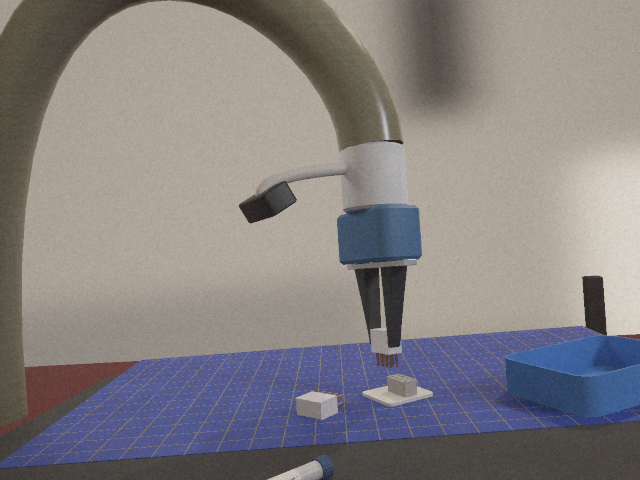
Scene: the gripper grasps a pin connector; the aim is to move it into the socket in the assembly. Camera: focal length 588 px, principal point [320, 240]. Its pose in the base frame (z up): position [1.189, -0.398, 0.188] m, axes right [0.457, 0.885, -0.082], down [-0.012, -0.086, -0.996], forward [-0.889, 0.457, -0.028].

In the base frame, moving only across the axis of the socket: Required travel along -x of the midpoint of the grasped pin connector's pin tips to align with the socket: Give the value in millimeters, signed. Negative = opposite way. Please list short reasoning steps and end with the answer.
Move right ≈ 13.6 mm, along [0.55, 0.84, 0.00]
Move to the far side ≈ -9.9 mm, along [-0.84, 0.55, 0.00]
x: 13.6 × 0.55 + -9.9 × -0.84 = 15.8 mm
Answer: -15.8

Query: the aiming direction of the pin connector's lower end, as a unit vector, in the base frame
[0.07, -0.06, -1.00]

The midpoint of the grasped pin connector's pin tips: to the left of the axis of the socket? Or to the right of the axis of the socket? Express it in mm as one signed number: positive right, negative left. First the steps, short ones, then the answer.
Lower end at [387, 366], socket at [401, 377]
Gap along the axis ≈ 10.5 mm
Pushed straight in, it lands at [388, 376]
Its miss has a component of 12.9 px left
Scale that way ≈ 0.95 px/mm
Offset = 12.9 / 0.95 = 13.6 mm
Answer: -13.6

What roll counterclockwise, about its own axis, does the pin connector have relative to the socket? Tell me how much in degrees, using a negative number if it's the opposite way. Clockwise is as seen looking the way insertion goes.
0

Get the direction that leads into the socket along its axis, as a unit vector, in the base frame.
[0.00, 0.00, -1.00]

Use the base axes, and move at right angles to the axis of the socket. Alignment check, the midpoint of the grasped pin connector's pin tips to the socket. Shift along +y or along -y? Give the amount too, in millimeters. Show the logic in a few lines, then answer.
Move right ≈ 13.6 mm, along [0.55, 0.84, 0.00]
Move to the far side ≈ -9.9 mm, along [-0.84, 0.55, 0.00]
y: 13.6 × 0.84 + -9.9 × 0.55 = 6.0 mm
Answer: +y, 6.0 mm
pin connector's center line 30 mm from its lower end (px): [385, 338]
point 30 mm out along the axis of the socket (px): [399, 349]
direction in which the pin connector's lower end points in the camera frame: [0.06, 1.00, -0.06]
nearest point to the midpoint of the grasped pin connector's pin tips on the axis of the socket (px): [400, 368]
